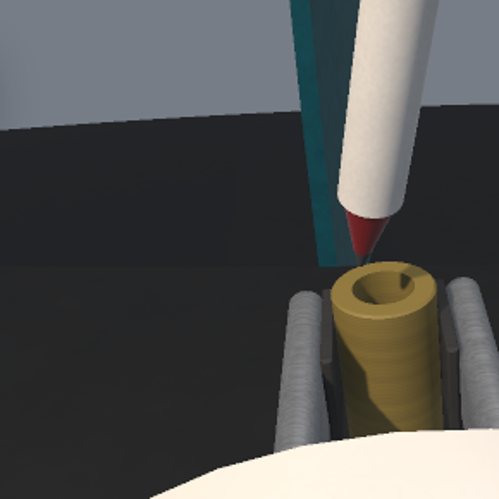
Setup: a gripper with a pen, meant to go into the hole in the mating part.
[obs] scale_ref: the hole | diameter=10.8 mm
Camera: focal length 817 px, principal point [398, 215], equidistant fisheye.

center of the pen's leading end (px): [360, 264]
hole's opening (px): [383, 287]
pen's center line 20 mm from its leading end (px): [374, 168]
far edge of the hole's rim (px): [381, 271]
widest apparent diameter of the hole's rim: 63 px
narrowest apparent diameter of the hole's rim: 33 px
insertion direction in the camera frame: [0.07, 0.89, 0.45]
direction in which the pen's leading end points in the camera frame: [-0.13, 0.74, 0.66]
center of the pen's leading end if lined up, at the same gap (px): [380, 250]
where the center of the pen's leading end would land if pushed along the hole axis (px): [364, 302]
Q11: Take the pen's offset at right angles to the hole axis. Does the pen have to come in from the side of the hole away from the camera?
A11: No
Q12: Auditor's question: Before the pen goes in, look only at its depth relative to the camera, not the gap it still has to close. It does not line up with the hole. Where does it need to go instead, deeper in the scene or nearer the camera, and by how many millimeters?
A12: Deeper in the scene, 4.2 mm
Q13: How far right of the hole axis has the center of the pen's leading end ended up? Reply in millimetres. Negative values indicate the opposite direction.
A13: -3.4
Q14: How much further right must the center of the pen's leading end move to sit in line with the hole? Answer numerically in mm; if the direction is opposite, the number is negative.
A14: 3.4
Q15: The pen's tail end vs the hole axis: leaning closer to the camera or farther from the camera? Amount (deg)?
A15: 16.0 deg closer
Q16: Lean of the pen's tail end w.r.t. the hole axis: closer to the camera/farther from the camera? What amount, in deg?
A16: 16.0 deg closer
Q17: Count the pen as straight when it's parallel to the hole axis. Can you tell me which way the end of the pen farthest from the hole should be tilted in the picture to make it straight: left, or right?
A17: Left
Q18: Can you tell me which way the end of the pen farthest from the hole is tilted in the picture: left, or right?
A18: Right
